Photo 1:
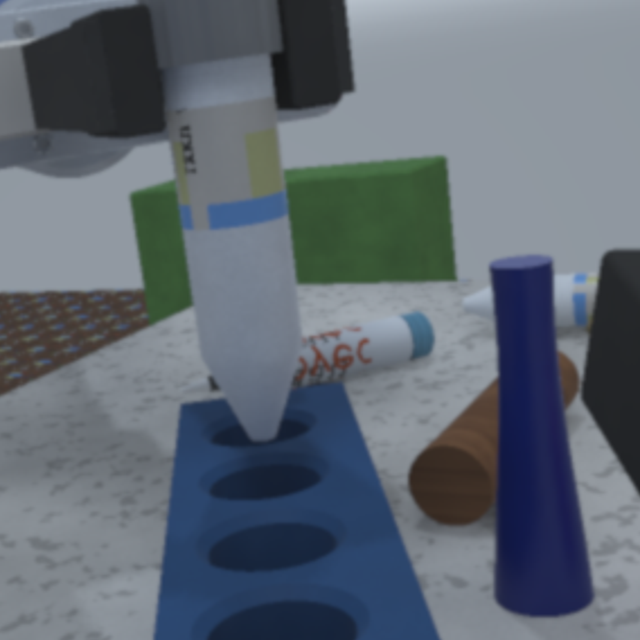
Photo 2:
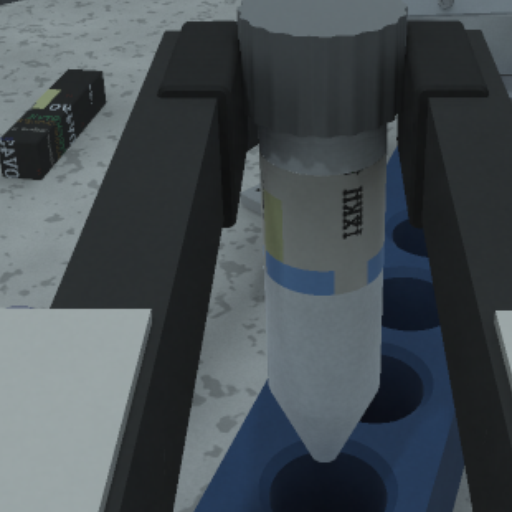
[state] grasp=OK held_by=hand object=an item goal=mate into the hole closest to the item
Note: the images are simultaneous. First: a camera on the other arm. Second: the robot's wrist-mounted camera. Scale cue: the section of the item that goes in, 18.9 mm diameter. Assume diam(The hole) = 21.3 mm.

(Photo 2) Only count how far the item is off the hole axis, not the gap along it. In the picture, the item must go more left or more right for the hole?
More right
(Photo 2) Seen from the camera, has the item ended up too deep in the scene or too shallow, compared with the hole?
Too deep
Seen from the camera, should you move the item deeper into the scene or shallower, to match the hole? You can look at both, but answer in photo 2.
Shallower
